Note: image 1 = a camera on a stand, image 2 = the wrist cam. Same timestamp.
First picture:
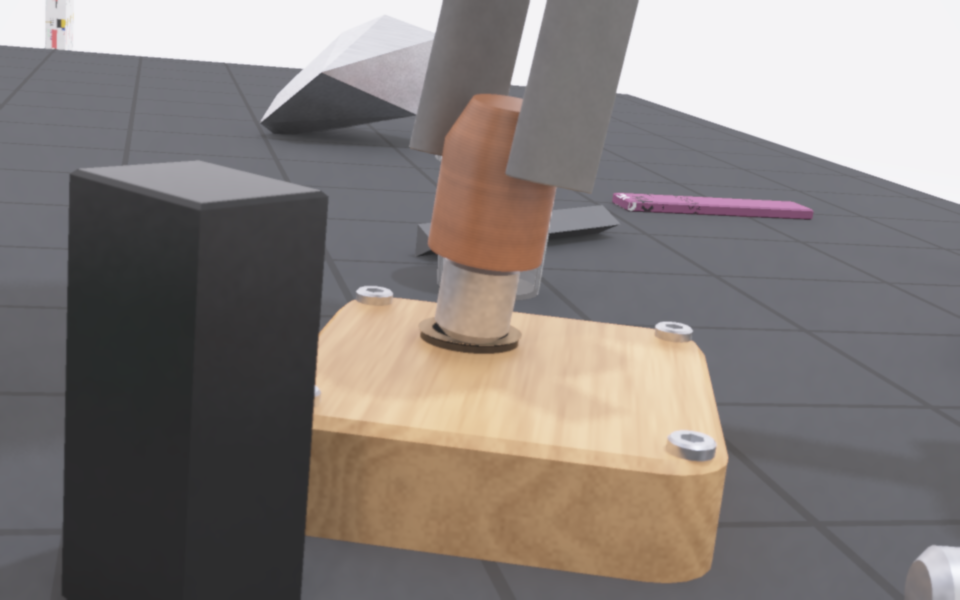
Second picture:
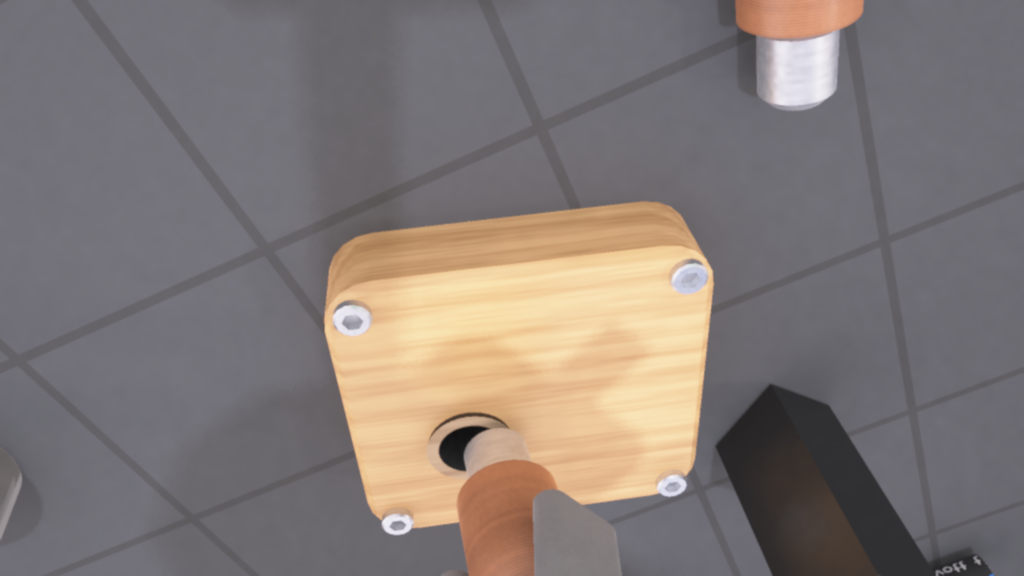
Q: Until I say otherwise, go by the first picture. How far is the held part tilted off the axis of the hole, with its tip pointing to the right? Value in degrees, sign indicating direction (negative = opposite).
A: -4
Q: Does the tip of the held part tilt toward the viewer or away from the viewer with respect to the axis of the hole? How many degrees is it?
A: 4° away
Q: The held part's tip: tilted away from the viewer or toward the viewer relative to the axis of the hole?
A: Away
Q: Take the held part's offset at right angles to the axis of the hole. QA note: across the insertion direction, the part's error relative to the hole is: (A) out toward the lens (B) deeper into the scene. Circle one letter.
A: A
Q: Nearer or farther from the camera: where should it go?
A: farther
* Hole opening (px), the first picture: (470, 330)
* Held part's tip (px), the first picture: (470, 333)
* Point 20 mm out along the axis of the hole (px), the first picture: (481, 211)
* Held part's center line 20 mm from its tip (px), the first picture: (491, 215)
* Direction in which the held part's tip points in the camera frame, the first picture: [-0.17, 0.93, 0.32]
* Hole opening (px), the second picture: (471, 448)
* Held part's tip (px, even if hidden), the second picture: (494, 446)
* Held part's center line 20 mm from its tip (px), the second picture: (513, 523)
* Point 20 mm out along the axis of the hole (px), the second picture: (480, 533)
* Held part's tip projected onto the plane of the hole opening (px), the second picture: (493, 444)
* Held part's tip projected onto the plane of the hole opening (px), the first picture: (469, 337)
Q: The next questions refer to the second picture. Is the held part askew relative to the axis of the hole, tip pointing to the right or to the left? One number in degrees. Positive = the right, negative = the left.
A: -4
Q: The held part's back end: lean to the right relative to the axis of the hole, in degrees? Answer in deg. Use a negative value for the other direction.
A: 4
